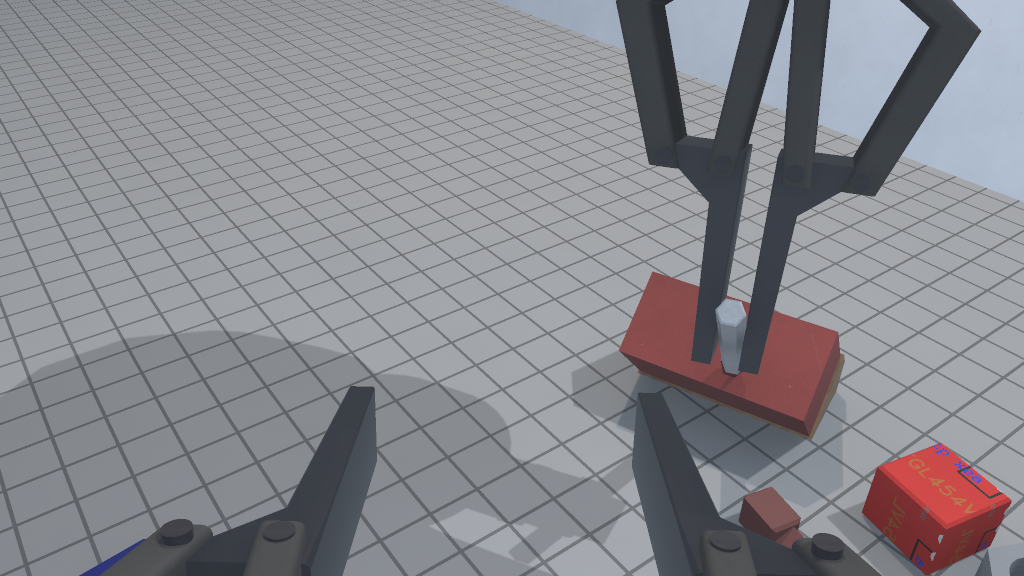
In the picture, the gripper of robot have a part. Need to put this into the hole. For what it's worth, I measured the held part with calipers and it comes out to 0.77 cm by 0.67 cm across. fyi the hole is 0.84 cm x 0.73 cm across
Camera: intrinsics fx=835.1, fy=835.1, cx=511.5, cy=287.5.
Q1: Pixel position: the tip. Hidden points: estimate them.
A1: [733, 363]
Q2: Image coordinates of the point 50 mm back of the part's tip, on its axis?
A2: [731, 332]
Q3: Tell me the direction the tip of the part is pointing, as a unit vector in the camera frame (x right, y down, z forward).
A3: [0.26, 0.26, 0.93]
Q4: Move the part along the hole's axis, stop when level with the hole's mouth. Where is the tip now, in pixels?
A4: [734, 365]
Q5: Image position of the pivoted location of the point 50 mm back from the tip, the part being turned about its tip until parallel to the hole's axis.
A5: [709, 323]
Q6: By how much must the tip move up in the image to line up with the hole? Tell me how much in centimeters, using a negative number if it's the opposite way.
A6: +0.01
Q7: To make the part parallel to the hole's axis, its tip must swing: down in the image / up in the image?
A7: down
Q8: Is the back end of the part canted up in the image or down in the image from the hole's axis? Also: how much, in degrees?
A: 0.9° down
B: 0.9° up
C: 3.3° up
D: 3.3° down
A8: D
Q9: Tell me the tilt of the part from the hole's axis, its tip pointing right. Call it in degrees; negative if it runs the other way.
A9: -6.7
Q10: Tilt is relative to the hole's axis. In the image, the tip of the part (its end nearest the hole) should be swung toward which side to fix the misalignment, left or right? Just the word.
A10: right
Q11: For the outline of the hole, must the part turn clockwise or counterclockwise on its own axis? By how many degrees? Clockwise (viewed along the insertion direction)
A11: clockwise, 9.8°
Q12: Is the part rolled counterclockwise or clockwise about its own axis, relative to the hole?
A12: counterclockwise
